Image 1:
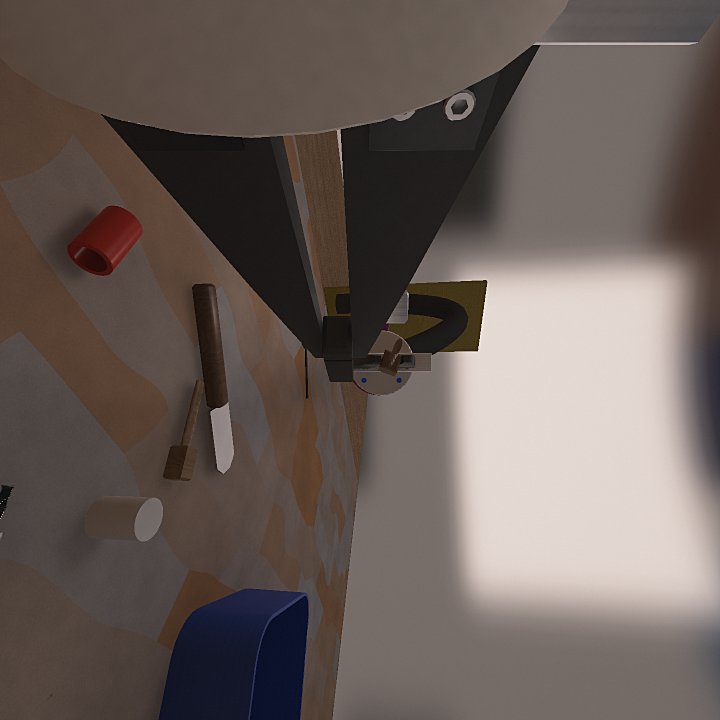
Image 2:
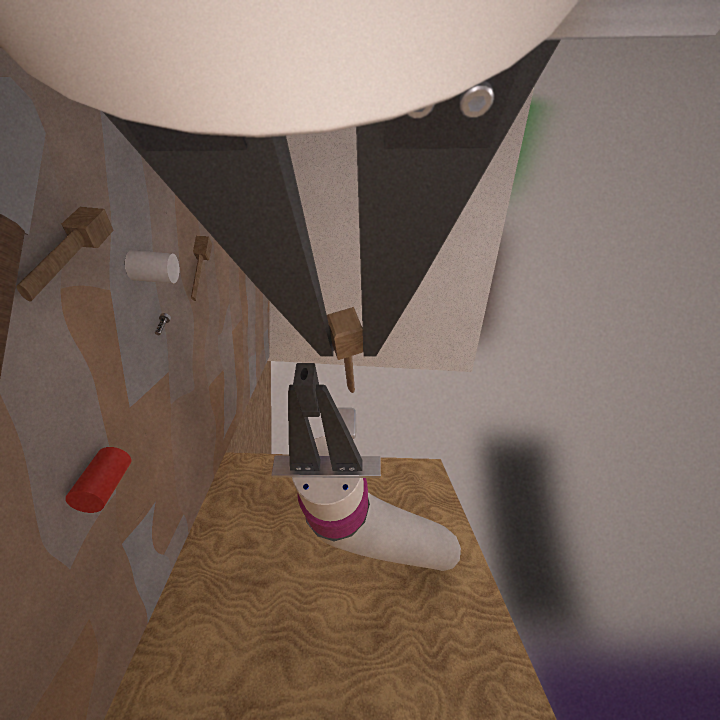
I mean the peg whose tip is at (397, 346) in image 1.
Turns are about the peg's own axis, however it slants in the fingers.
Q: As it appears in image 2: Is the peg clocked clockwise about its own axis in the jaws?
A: no
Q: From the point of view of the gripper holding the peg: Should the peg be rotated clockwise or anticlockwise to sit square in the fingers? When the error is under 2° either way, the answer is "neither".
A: clockwise
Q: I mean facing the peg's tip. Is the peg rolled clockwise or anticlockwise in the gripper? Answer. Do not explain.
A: clockwise
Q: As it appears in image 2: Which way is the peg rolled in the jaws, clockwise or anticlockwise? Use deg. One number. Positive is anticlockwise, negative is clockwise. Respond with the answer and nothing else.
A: +20
